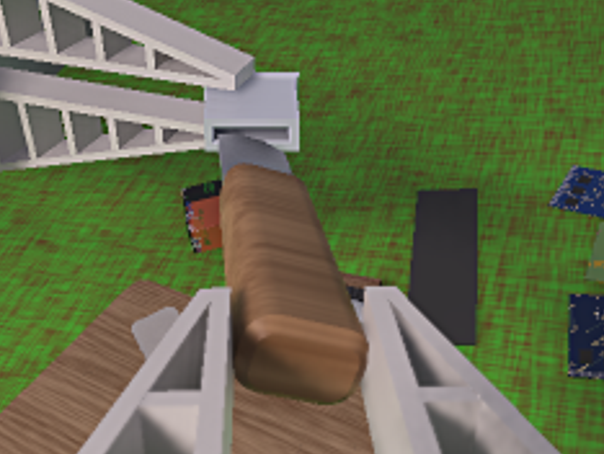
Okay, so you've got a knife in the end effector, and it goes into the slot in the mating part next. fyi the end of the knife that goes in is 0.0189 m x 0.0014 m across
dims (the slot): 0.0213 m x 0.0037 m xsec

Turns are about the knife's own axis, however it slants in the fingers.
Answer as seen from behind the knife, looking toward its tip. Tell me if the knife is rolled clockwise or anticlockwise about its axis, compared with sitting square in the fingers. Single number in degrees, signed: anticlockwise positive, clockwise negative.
-17

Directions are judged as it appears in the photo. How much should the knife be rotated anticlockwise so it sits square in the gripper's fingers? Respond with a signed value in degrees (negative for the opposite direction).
17
